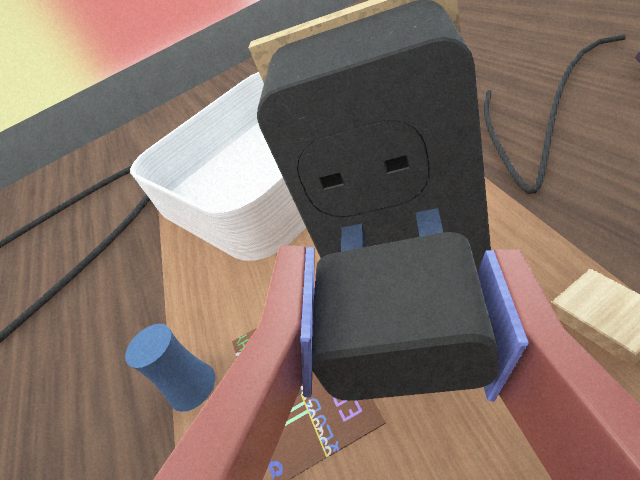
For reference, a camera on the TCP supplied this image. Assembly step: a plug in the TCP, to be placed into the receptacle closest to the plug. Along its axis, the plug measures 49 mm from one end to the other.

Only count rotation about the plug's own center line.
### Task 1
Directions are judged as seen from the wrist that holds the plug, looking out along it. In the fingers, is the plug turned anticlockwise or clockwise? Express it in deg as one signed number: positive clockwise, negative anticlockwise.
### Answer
-18
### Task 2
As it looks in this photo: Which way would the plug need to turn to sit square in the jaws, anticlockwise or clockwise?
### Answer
clockwise
